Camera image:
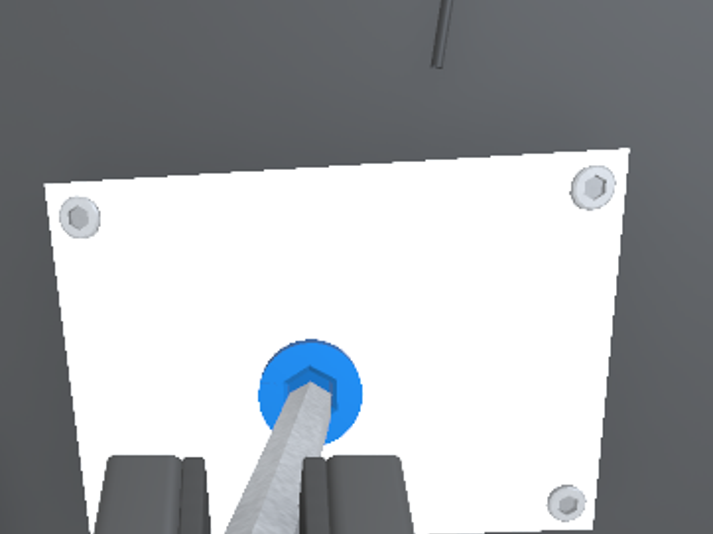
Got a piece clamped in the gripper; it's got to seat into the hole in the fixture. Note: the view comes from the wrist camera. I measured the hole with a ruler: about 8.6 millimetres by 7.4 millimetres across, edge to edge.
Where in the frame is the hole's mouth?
(310, 396)
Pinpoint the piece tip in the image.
(310, 404)
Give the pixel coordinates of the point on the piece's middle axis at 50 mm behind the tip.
(274, 509)
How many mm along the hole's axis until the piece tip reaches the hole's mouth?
Can't tell exactly from nearly end-on: about 0 to 15 mm. A look from the side would settle it.
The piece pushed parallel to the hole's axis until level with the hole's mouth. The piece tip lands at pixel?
(309, 396)
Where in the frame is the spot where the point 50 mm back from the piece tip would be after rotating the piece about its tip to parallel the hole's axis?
(319, 496)
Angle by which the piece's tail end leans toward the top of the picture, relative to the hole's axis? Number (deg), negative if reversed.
-2
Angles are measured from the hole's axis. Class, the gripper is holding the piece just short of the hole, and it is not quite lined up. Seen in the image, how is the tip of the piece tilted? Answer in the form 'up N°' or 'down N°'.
up 2°
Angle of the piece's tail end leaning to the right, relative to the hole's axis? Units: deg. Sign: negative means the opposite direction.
-6
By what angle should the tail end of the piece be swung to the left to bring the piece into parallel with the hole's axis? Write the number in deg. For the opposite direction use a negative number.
-6
